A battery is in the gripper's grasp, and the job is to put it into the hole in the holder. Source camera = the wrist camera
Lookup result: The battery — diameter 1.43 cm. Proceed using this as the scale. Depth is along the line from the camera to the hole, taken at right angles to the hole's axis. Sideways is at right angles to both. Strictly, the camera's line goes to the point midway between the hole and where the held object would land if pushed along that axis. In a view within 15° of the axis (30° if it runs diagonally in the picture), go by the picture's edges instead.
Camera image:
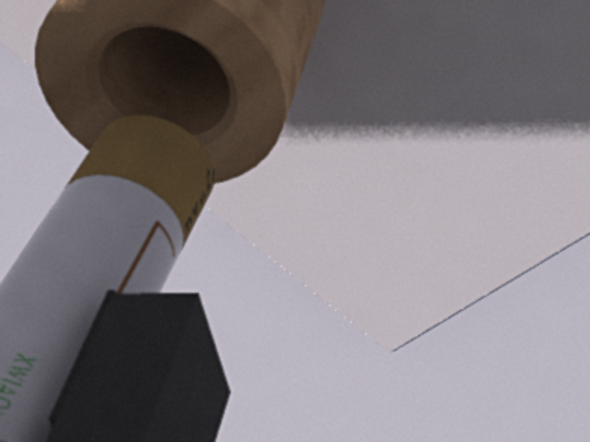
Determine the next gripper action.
Swing the battery's rear end 3° right, pivoting on its tip. Shift the battery 3.2 mm left and 4.6 mm to the near side. Then slide it straight in.
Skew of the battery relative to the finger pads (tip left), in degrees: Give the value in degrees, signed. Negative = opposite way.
-4
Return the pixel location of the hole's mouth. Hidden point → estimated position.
[162, 88]
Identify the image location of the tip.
[157, 162]
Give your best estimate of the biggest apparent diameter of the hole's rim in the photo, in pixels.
139
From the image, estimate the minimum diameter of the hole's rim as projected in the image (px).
102
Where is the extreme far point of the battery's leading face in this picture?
[138, 200]
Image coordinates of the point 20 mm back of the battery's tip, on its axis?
[96, 267]
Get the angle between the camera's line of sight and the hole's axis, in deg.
37
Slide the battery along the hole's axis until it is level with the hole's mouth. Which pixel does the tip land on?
[174, 126]
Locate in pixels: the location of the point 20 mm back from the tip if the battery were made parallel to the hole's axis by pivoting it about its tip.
[107, 268]
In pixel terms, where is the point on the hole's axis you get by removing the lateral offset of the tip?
[144, 124]
